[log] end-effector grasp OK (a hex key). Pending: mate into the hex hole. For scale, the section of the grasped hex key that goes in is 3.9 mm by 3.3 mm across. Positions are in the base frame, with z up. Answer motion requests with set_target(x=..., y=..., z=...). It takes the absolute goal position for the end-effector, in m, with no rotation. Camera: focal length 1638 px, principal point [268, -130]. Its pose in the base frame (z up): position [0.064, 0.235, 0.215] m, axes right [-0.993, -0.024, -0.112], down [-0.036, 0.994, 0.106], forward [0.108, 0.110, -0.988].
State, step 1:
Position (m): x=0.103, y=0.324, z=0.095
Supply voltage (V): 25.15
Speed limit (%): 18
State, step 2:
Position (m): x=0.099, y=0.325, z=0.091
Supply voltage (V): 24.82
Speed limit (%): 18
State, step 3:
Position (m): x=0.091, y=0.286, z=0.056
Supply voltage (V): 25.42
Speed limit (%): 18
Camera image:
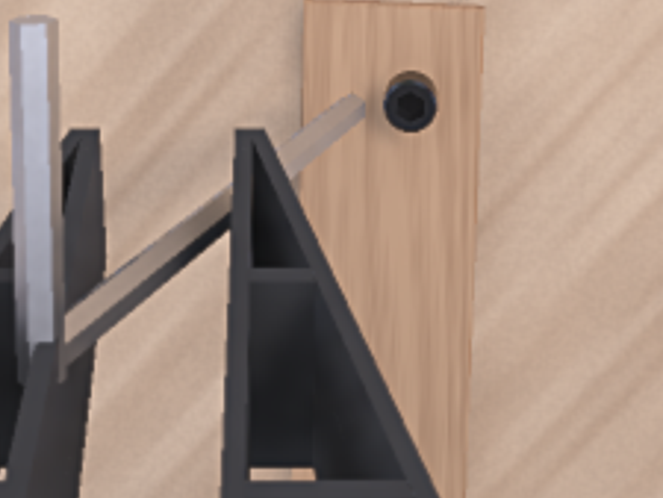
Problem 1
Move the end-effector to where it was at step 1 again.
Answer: set_target(x=0.103, y=0.324, z=0.095)
